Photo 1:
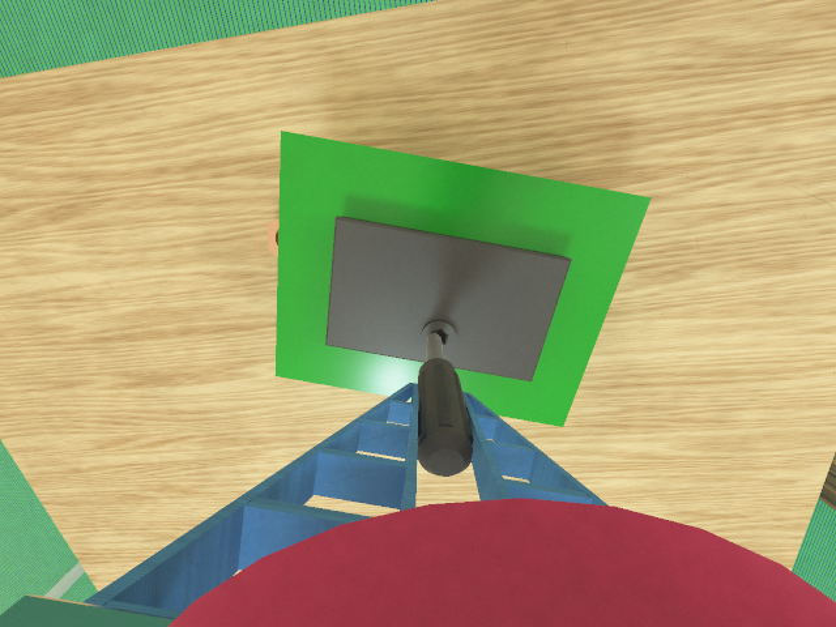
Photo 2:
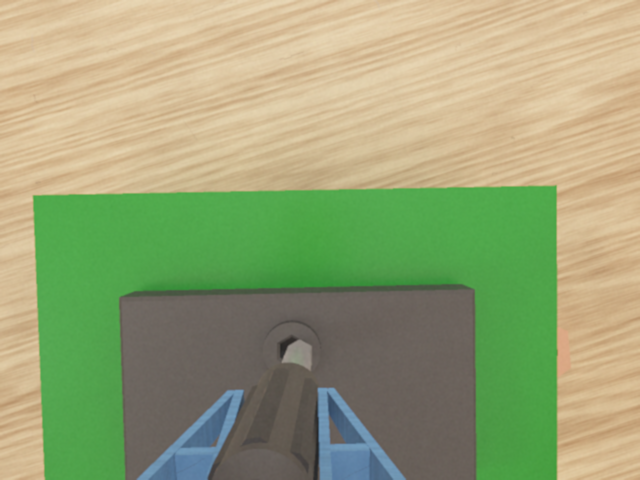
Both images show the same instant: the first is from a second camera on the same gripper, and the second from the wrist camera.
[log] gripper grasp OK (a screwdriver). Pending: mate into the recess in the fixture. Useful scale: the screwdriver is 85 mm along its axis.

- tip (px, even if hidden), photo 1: (433, 339)
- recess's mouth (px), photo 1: (438, 338)
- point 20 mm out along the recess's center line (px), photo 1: (439, 353)
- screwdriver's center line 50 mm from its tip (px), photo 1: (438, 391)
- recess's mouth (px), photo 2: (291, 351)
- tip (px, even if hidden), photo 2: (300, 352)
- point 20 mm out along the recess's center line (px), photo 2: (288, 370)
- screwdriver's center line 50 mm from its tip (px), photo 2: (282, 414)
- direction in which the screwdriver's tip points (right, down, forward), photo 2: [0.03, -0.03, 1.00]
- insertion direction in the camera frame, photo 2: [-0.02, -0.04, 1.00]
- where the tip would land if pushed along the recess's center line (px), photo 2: (300, 350)
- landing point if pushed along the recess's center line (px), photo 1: (433, 337)
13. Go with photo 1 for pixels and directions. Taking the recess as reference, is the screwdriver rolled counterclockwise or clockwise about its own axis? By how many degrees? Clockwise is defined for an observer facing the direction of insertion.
0°
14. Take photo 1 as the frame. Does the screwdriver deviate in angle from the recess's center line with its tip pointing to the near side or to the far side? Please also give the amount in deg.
near side, 1°
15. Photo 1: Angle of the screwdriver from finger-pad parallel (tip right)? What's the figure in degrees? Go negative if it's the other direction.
-2
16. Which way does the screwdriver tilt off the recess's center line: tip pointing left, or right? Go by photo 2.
right
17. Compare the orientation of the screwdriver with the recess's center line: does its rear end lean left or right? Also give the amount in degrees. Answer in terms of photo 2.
left, 3°
